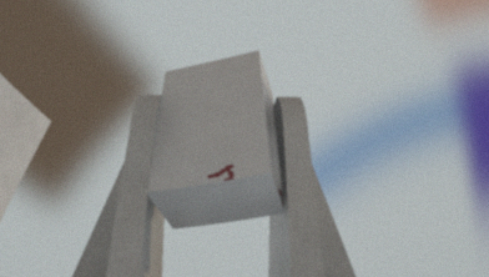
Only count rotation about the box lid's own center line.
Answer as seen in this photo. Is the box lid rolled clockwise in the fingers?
No
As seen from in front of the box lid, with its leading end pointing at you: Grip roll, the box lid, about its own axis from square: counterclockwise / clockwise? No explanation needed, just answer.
Clockwise
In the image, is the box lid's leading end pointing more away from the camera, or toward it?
Away
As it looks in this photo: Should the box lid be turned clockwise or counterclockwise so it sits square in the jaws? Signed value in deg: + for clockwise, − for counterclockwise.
18
